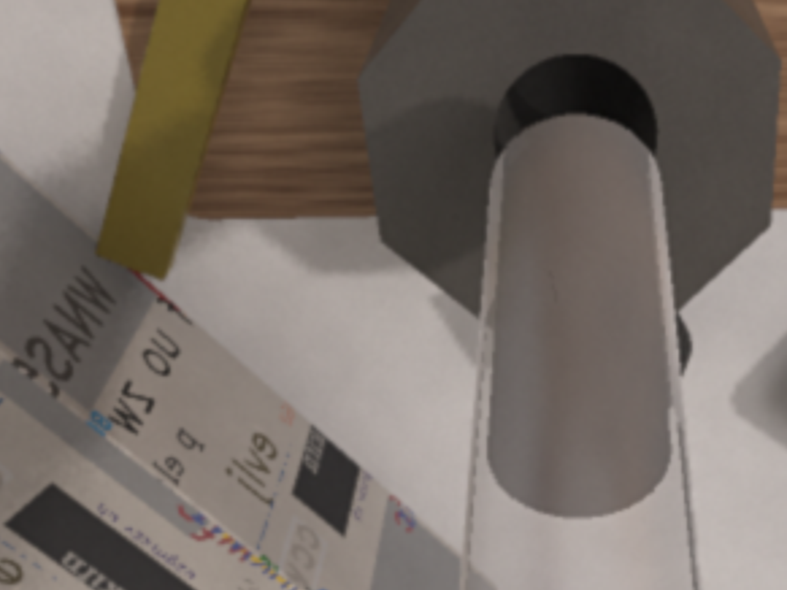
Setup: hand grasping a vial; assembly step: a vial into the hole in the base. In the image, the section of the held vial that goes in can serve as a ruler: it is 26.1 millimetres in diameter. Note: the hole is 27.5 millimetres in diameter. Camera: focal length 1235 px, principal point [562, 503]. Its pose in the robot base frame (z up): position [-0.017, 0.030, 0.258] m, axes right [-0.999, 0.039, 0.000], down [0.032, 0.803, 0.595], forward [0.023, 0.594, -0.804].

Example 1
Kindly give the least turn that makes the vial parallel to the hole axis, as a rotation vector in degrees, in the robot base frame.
[9, 0, 0]

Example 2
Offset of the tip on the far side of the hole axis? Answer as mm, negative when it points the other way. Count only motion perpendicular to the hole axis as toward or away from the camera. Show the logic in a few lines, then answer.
Tip at [575, 190], hole at [575, 137]
Gap along the axis ≈ 21.7 mm
Pushed straight in, it lands at [574, 139]
Its miss has a component of 2.2 px further from the camera
Scale that way ≈ 5.86 px/mm
Offset = 2.2 / 5.86 = 0.4 mm
=> +0.4

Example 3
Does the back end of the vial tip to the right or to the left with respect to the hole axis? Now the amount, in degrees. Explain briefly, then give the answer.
Tip at [575, 190]
50 mm back along its center line: [578, 406]
If it were straight, that would be at [579, 352]
The difference has a component of 2.0 px to the left
At about 8.14 px/mm, that's 2.0 / 8.14 = 0.2 mm
Its back end leans asin(0.2 / 50) = 0° that way
=> 0 degrees

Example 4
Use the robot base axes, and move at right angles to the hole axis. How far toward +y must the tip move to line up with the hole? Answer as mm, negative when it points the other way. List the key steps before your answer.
Move to the right ≈ 0.2 mm, along [-1.00, 0.01, 0.00]
Move further from the camera ≈ -0.4 mm, along [0.01, 1.00, 0.00]
y: 0.2 × 0.01 + -0.4 × 1.0 = -0.4 mm
=> -0.4

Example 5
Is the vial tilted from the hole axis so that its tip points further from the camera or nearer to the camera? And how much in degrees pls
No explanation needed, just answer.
Nearer, 9 degrees

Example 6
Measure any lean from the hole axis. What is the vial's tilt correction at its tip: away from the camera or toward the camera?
The tip needs 9° away from the camera.

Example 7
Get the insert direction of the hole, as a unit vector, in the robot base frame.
[0.00, 0.00, -1.00]

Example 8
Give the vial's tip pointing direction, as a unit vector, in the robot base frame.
[-0.01, -0.16, -0.99]

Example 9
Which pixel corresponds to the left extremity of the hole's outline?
[493, 139]

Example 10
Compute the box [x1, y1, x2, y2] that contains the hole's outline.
[493, 53, 657, 214]

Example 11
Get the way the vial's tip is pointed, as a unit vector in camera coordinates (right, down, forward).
[0.00, -0.72, 0.70]

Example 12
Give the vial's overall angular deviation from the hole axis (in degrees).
9 degrees
